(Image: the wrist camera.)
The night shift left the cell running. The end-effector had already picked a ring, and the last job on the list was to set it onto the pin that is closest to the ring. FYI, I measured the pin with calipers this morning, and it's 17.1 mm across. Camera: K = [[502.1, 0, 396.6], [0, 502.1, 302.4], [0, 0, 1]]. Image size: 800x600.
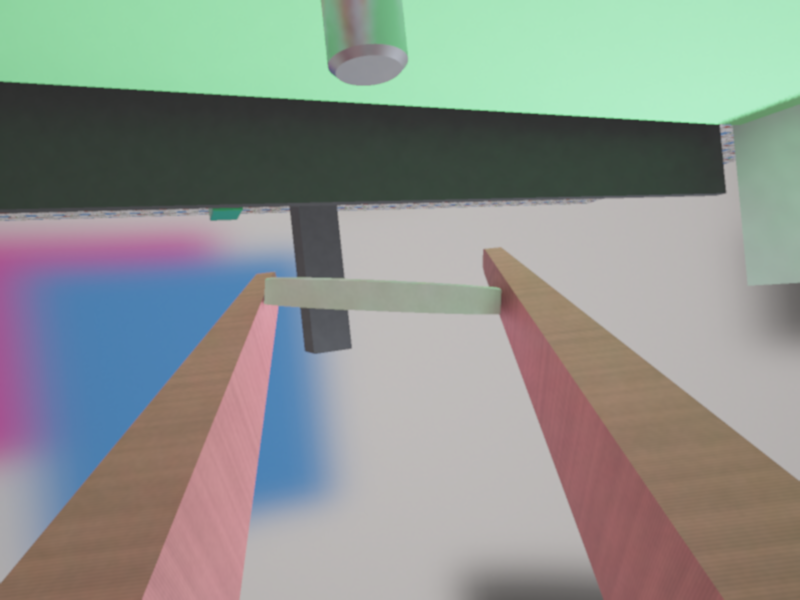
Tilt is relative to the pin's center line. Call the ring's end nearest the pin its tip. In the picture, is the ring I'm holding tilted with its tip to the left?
No

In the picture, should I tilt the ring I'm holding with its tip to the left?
Yes

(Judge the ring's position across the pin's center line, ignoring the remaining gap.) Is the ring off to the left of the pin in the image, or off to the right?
It's off to the left.
